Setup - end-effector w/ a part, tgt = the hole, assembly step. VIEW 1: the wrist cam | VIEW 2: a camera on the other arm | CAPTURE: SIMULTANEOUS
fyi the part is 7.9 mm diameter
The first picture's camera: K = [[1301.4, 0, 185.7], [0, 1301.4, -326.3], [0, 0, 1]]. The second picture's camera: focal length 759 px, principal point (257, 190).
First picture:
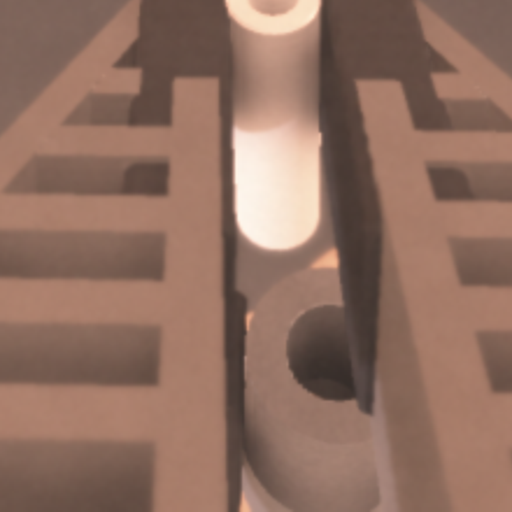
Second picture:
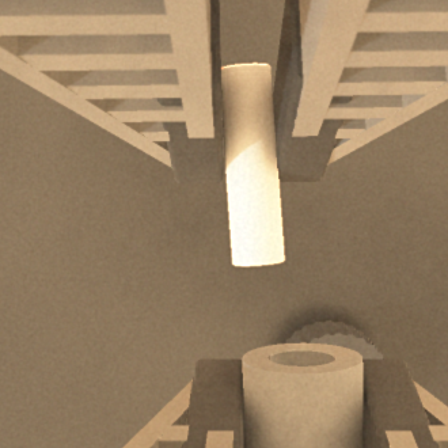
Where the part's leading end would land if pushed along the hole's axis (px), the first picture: (271, 288)

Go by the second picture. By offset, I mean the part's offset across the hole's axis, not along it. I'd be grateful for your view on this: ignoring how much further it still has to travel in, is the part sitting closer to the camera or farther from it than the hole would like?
farther

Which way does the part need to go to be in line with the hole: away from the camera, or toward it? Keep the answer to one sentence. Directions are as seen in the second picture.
It needs to go toward the camera.
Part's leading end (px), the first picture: (277, 211)

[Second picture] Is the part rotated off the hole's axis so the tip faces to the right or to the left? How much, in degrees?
3.4° right

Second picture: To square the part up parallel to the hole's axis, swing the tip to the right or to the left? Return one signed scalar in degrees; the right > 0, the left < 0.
-3.4
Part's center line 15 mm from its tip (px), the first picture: (275, 110)
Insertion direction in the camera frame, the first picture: [-0.01, 0.83, 0.56]
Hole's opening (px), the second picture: (302, 357)
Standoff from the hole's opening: 13.2 mm
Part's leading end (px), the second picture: (258, 262)
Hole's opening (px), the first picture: (334, 350)
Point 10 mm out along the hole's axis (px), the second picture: (301, 288)
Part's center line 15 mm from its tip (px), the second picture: (251, 164)

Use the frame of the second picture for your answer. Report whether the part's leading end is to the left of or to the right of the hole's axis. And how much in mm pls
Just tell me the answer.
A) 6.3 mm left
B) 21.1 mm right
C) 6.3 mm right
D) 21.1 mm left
A

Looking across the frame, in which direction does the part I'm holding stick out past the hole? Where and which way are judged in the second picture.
To the left.
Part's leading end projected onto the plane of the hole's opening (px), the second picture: (259, 347)

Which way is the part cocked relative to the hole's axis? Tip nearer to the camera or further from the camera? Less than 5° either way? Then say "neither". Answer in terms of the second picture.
neither
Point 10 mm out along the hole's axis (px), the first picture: (342, 293)
